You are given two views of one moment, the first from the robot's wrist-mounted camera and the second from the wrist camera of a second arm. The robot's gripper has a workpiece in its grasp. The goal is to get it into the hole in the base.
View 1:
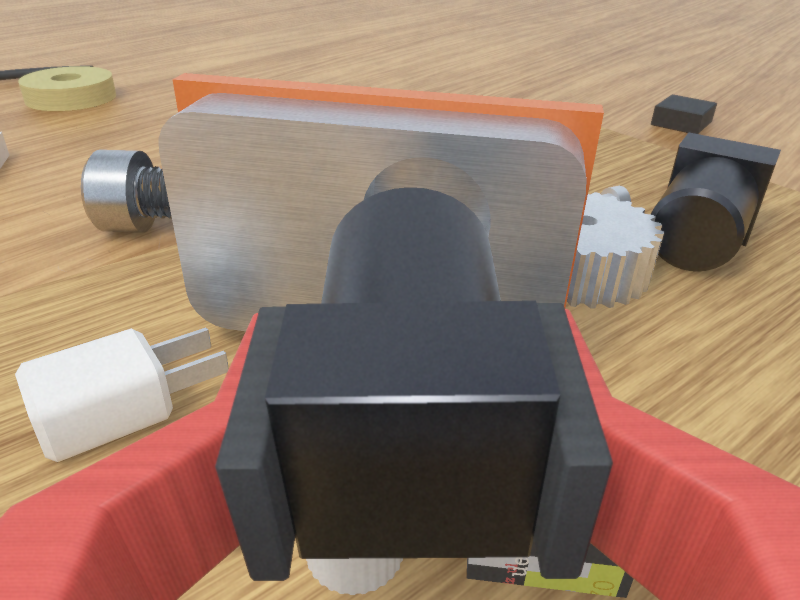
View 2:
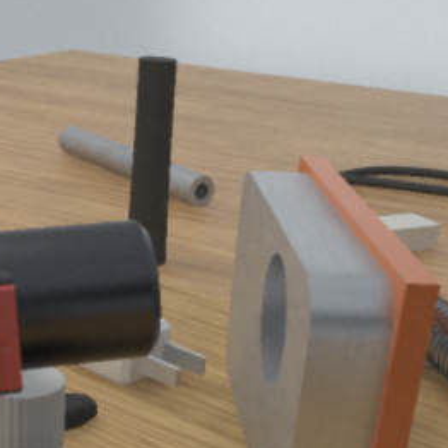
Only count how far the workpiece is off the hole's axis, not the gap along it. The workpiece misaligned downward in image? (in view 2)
No
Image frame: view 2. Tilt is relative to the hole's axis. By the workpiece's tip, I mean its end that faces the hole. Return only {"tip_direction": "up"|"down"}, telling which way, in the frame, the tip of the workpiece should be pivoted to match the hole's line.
{"tip_direction": "down"}
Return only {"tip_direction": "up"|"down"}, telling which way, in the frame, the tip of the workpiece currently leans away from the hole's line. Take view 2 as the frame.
{"tip_direction": "up"}
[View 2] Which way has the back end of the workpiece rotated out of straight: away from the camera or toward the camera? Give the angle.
Toward the camera, 9°
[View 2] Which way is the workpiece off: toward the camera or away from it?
Toward the camera, 4.1 mm.
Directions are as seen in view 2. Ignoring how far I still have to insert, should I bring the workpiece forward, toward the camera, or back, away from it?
I should bring it back.
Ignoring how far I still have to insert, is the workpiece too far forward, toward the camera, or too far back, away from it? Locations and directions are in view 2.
It's too far forward.
